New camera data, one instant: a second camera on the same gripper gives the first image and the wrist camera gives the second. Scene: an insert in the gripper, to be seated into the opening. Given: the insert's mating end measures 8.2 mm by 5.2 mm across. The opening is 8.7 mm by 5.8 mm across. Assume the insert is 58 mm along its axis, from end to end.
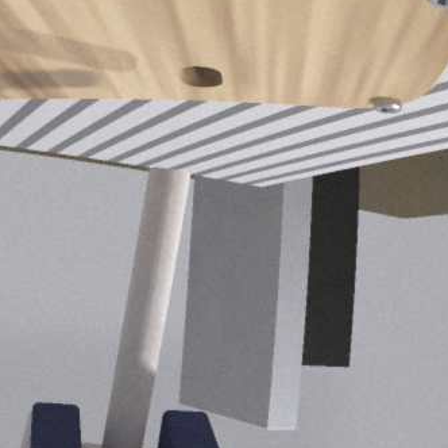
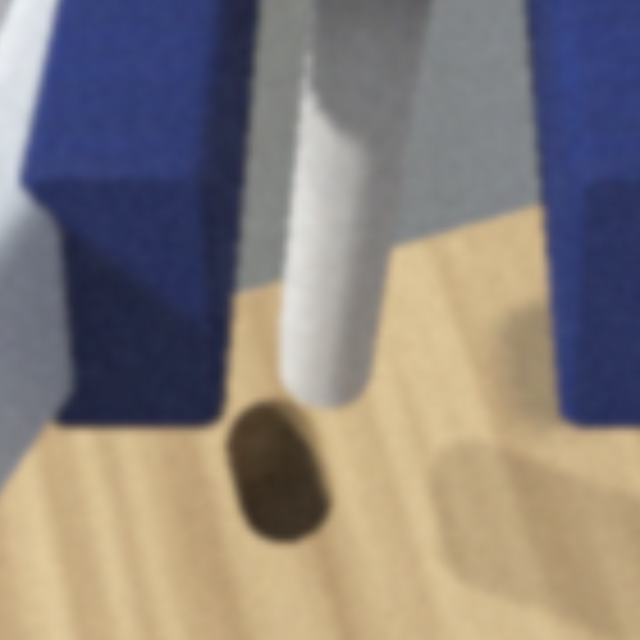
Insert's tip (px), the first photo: [169, 171]
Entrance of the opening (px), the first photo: [201, 77]
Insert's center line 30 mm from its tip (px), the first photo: [132, 389]
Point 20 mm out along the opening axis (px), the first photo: [193, 222]
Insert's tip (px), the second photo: [327, 340]
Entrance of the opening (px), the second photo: [279, 470]
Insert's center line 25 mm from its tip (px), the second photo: [360, 78]
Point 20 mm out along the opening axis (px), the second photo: [264, 335]
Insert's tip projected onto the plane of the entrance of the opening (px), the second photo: [332, 427]
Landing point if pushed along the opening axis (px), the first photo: [174, 80]
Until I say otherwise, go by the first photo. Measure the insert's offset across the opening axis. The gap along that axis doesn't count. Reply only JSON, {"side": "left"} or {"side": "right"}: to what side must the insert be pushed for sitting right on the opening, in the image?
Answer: {"side": "right"}
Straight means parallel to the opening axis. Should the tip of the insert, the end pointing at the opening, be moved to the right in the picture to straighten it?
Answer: No
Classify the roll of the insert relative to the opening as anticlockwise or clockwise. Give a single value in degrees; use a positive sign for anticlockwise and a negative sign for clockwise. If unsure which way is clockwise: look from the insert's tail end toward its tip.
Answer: -17
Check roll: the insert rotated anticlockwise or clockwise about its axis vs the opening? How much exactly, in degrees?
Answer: Clockwise, 17 degrees
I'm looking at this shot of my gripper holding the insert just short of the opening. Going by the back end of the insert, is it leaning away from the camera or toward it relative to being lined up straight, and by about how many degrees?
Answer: Away from the camera, 6°
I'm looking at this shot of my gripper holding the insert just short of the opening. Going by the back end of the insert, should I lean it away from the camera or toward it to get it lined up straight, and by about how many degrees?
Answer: Toward the camera, 6°
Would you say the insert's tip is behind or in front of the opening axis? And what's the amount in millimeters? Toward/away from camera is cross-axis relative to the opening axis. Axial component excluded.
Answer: Behind, 1.9 mm
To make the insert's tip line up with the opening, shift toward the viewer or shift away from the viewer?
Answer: Toward
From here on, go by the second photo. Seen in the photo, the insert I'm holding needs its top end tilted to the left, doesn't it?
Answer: Yes
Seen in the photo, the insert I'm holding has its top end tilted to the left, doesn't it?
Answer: No
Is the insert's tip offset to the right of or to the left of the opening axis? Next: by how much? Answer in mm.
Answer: Right, 3.4 mm
